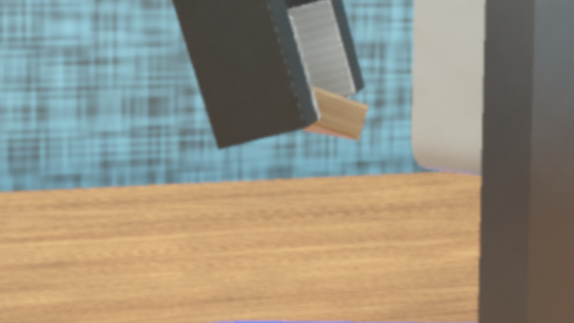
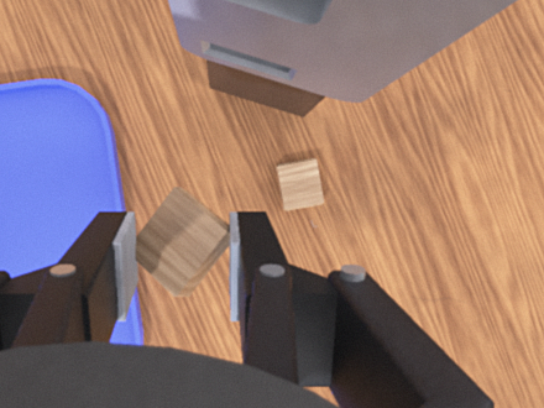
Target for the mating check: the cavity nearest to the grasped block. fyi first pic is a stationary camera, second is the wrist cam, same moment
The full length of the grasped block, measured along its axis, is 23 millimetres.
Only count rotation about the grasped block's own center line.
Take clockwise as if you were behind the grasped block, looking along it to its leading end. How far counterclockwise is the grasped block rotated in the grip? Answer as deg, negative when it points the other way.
26
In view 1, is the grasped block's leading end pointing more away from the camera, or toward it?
toward
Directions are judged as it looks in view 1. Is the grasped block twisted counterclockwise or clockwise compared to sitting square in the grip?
clockwise
